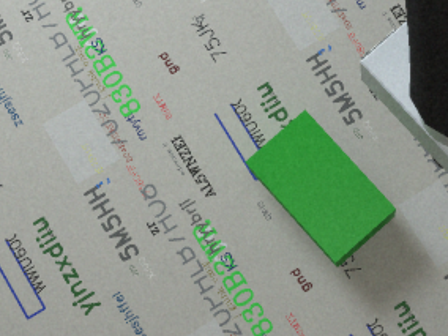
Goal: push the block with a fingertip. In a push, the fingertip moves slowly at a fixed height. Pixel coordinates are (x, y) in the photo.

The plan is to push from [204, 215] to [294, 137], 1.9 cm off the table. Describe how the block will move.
It slides, and turns clockwise by about 40° (seen from above).
